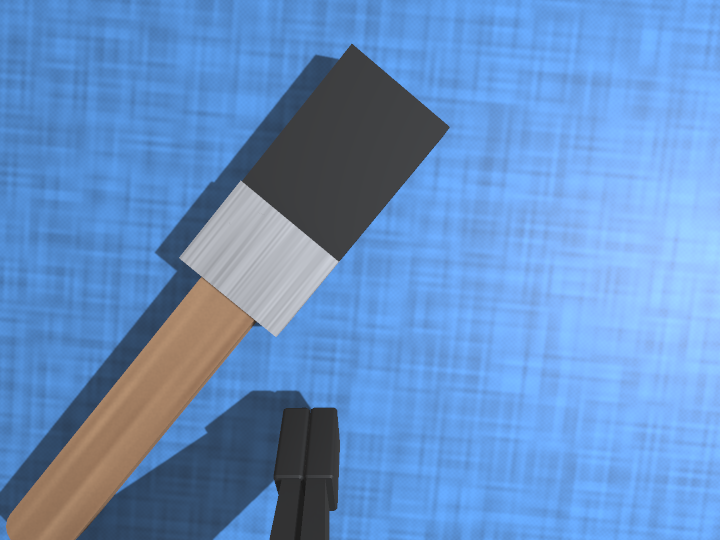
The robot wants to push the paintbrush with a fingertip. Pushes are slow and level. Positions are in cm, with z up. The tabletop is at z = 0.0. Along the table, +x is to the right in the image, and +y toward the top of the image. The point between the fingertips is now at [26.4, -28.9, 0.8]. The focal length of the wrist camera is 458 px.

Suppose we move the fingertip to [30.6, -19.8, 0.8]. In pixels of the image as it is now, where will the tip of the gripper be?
[470, 92]

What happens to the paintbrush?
It slides along with almost no turn.
